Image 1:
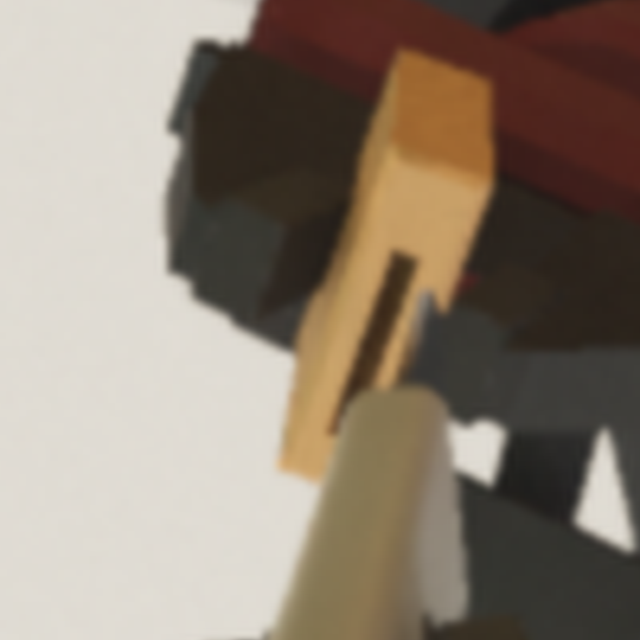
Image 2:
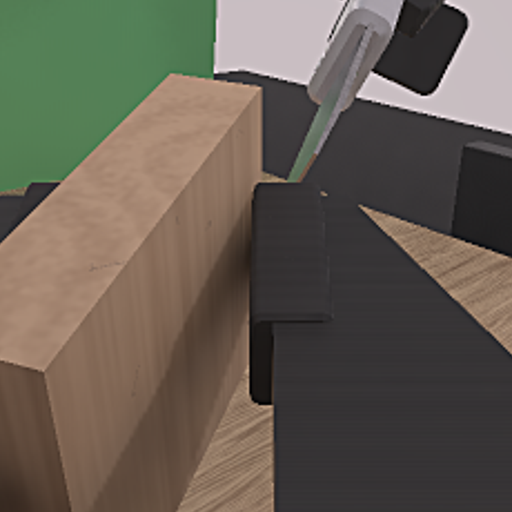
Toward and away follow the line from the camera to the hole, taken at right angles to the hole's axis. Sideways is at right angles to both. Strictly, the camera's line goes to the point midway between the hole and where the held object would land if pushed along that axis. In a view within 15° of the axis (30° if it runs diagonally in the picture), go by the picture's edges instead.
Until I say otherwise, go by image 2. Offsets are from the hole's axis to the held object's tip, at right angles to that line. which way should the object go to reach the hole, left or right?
left
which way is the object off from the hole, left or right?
right
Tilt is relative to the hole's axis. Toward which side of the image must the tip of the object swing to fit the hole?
Left
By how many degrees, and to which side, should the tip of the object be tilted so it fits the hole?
4° to the left
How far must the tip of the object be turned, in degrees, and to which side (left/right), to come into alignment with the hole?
4 degrees, left
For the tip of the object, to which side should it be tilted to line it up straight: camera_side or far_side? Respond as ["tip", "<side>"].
["tip", "far_side"]
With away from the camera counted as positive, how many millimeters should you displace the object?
-2.6 mm
